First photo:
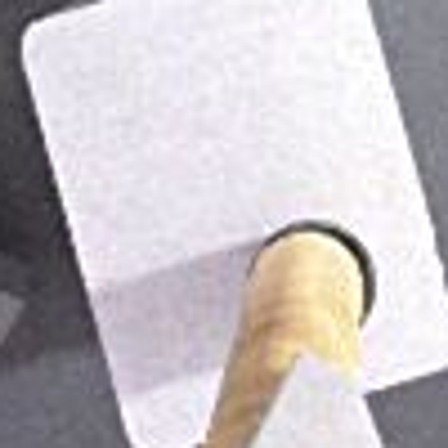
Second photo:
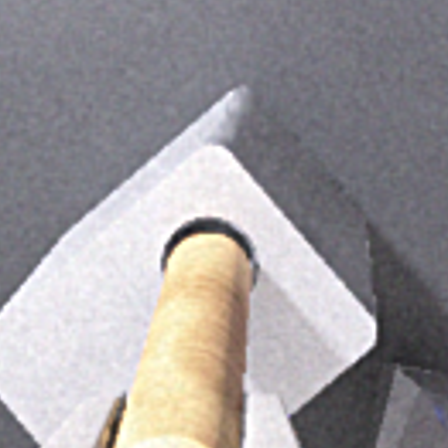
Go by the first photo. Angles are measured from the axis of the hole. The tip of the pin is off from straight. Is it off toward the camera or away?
toward

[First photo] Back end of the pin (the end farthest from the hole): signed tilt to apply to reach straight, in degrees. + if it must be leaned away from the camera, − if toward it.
-3°
